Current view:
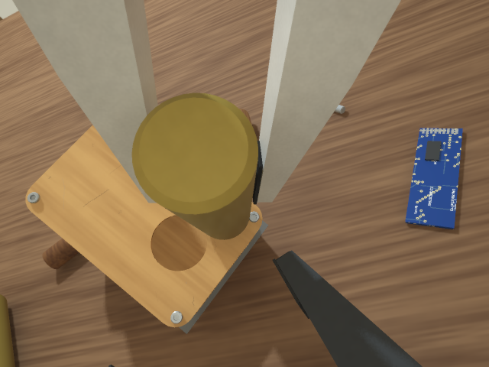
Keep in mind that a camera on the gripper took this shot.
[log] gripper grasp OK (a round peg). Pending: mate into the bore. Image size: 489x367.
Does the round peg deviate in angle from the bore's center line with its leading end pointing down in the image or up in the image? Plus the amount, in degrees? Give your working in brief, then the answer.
Leading end at (223, 213)
50 mm back along its center line: (215, 195)
If it were straight, that would be at (223, 185)
The difference has a component of 9.4 px down in the image
At about 2.86 px/mm, that's 9.4 / 2.86 = 3.3 mm
Its tail end leans asin(3.3 / 50) = 4° that way, so its leading end points up in the image
=> Up, 4 degrees
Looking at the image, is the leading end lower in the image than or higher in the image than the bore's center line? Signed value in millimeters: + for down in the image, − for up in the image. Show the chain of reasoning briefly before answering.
Leading end at (223, 213), bore at (179, 242)
Gap along the axis ≈ 2.1 mm
Pushed straight in, it lands at (223, 214)
Its miss has a component of 28.2 px up in the image
Scale that way ≈ 2.1 px/mm
Offset = 28.2 / 2.1 = 13.4 mm
=> -13.4
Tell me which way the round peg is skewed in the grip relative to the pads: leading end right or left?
Right
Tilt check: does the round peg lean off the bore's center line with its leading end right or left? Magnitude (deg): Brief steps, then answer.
Leading end at (223, 213)
50 mm back along its center line: (215, 195)
If it were straight, that would be at (223, 185)
The difference has a component of 8.4 px left
At about 2.96 px/mm, that's 8.4 / 2.96 = 2.8 mm
Its tail end leans asin(2.8 / 50) = 3° that way, so its leading end points right
=> Right, 3 degrees
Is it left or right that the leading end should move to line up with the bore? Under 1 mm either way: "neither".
Left
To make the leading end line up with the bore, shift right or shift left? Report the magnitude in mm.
Left, 20.7 mm
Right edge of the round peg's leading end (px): (245, 213)
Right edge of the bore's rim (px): (207, 242)
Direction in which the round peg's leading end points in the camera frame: [0.00, 0.21, 0.98]
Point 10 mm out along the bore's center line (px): (176, 239)
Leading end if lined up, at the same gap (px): (178, 241)
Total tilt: 5 degrees
